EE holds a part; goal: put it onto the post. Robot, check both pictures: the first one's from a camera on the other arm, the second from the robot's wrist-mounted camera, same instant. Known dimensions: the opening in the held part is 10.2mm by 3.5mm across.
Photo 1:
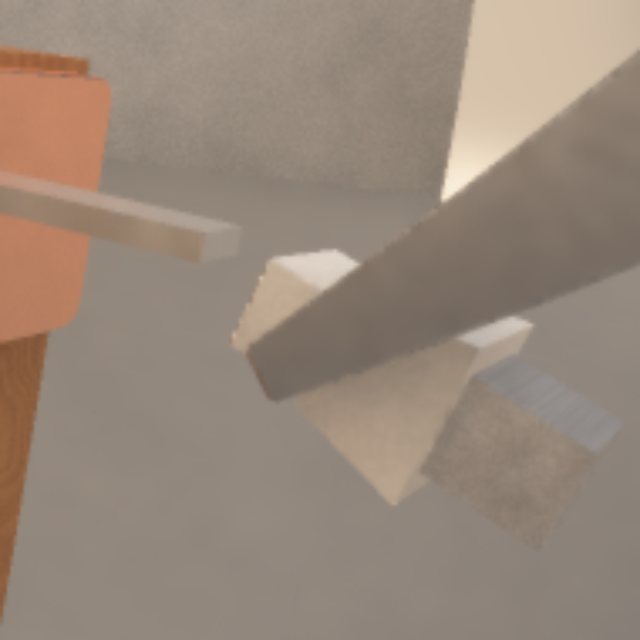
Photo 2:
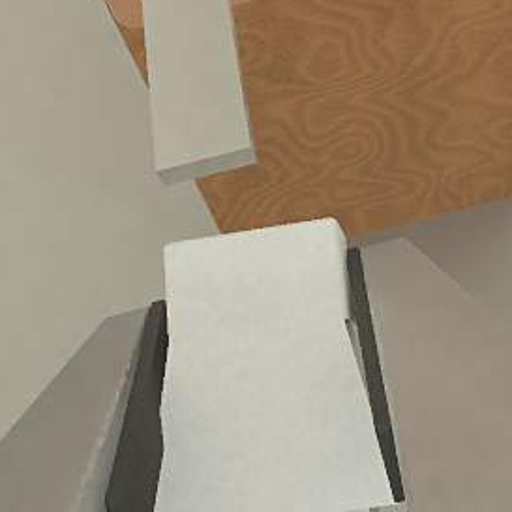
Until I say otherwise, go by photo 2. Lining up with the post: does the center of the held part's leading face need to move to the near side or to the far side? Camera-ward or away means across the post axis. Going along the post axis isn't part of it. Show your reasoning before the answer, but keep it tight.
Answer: Photo 2: leading end at (257,239), post at (207,166)
Photo 1: leading end at (284,294), post at (221,244)
Let g be the gap along the axis, d the offset away from photo 2's camera, and s the offset to the right in photo 2
s ≈ 3.9 mm
In photo 2 it looks 7.5 mm out along the axis: 0.86 g + 0.51 d - 0.01 s = 7.5
In photo 1 it looks 3.5 mm across the axis (down is positive): 1.0 d - 0.02 s = 3.5
Solving: g = 6.6 mm, d = 3.6 mm
So: Near side
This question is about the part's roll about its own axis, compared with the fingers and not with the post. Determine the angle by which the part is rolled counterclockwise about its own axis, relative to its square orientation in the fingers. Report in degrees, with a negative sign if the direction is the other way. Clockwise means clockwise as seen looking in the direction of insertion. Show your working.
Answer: Across its leading end, its midline runs from (174,252) to (340,226)
Square in the fingers, that would run from (173,252) to (340,226)
So it's rolled about 1° counterclockwise
So: 1
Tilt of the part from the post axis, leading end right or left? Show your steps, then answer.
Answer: Leading end at (257,239)
20 mm back along its center line: (281,478)
If it were straight, that would be at (292,465)
The difference has a component of 11.5 px left
At about 11.73 px/mm, that's 11.5 / 11.73 = 1.0 mm
Its rear end leans asin(1.0 / 20) = 3° that way, so its leading end points right
So: Right
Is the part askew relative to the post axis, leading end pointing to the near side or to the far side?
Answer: Near side
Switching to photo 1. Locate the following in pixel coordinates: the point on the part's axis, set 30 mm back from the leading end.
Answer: (529,449)
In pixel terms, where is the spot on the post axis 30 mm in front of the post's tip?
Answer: (505,314)
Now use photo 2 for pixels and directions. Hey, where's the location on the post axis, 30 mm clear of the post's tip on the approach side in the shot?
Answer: (249,508)
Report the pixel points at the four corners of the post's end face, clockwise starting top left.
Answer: (155,171), (251,146), (257,162), (164,186)
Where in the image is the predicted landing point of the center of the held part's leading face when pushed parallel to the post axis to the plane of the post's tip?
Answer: (247,179)
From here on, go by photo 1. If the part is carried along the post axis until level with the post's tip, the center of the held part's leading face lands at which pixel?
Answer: (226,280)
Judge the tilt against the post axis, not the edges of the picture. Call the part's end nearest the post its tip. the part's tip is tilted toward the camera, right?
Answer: no
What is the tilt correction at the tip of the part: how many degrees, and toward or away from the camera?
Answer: 2° toward the camera
